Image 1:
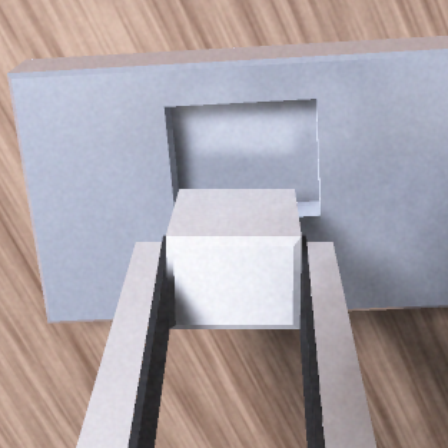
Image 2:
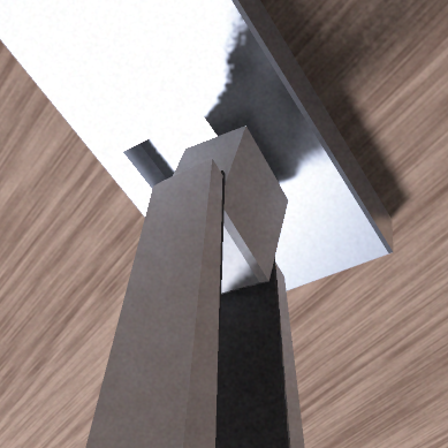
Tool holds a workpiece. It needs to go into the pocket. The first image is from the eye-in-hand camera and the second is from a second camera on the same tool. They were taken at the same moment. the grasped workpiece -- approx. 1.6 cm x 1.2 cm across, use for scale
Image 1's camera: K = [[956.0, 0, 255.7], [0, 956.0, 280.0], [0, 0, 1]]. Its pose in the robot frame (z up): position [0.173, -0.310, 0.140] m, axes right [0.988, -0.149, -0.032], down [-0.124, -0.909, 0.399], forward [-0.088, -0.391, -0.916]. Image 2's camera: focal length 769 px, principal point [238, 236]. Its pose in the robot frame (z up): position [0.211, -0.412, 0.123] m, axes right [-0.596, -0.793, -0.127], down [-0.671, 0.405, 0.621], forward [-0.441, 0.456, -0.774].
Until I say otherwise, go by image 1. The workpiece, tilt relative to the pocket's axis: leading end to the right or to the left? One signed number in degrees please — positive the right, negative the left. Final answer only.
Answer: -1.3

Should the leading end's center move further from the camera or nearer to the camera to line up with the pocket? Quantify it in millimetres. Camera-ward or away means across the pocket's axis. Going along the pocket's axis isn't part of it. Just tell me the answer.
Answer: nearer, 9 mm

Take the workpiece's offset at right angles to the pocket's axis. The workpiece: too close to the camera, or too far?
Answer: Too far

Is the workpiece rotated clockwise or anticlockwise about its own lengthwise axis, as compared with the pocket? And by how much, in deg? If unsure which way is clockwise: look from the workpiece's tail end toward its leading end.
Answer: clockwise, 3.4°

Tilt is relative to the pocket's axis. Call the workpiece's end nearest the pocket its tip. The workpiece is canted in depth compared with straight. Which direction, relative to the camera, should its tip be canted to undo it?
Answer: Toward the camera

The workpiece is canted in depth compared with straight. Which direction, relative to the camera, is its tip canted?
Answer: Away from the camera

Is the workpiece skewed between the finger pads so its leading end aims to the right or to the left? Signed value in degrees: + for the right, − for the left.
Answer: 0.0

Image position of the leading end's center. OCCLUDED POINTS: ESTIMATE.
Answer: [237, 228]

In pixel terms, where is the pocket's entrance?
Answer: [244, 162]

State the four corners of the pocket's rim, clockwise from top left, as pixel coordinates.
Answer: [164, 106], [316, 98], [320, 215], [175, 222]

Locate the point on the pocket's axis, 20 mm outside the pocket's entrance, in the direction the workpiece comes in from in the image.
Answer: [236, 209]

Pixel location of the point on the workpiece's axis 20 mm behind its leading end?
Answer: [234, 276]

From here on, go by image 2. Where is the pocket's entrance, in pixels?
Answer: [194, 177]

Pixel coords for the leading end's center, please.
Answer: [238, 171]

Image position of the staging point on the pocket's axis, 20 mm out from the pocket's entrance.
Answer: [172, 248]

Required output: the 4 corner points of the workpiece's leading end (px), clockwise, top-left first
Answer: [193, 148], [244, 129], [282, 194], [232, 210]

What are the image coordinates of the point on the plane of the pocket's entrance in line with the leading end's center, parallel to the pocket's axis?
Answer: [240, 164]

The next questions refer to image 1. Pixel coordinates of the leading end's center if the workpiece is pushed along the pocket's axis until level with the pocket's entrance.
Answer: [238, 222]

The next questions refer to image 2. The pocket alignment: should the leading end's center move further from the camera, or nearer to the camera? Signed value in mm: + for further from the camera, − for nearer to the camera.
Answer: 5

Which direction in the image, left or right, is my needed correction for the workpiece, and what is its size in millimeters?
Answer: Left, 7 mm

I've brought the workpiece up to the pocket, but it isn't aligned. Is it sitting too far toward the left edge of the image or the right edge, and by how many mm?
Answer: The right edge, 7 mm
